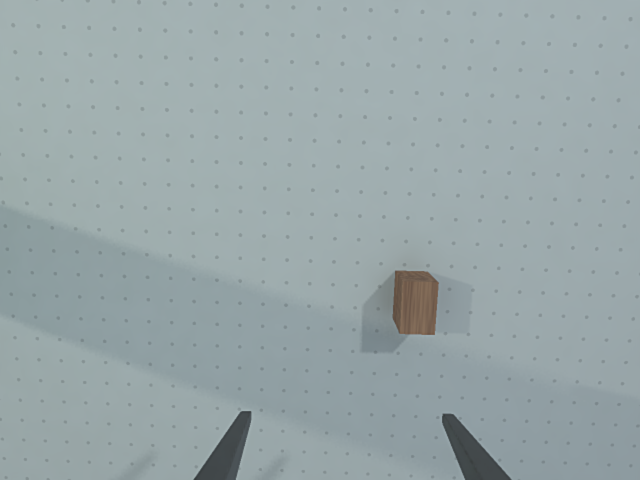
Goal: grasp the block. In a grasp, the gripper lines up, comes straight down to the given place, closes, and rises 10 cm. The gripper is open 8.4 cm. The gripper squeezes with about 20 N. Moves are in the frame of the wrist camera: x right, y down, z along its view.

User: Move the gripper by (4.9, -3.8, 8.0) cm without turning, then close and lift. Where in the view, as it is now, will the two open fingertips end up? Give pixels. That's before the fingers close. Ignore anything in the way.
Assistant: (349, 302) and (482, 303)

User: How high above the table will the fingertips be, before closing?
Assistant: 1.8 cm

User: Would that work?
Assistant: Yes.

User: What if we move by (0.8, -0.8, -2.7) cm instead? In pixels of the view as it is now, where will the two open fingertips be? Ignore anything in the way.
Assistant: (261, 425) and (485, 428)

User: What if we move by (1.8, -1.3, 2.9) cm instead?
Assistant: (295, 365) and (460, 367)
